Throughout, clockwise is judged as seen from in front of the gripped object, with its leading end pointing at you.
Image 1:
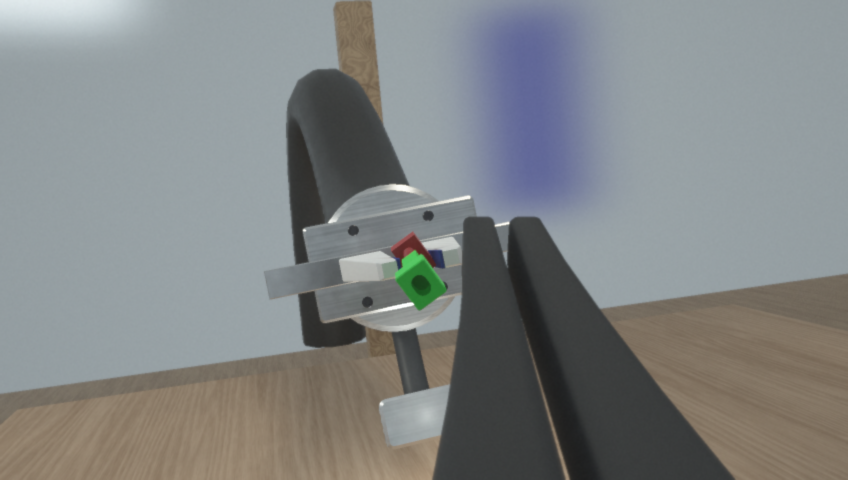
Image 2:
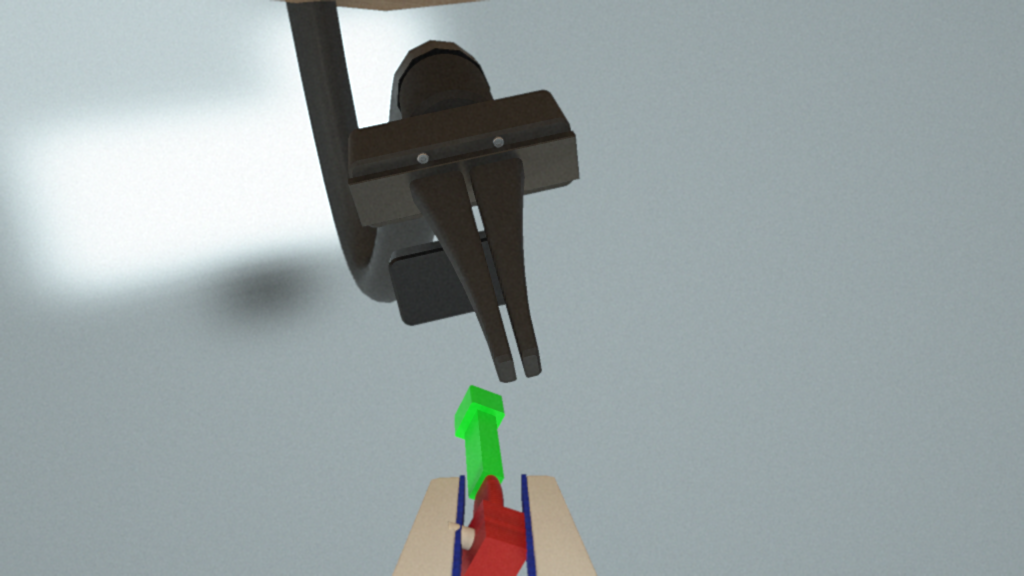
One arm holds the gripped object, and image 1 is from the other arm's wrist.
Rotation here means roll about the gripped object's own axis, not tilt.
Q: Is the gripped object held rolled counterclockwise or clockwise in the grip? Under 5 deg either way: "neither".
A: Counterclockwise

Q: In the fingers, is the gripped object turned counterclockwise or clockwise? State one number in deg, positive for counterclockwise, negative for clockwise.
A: 26
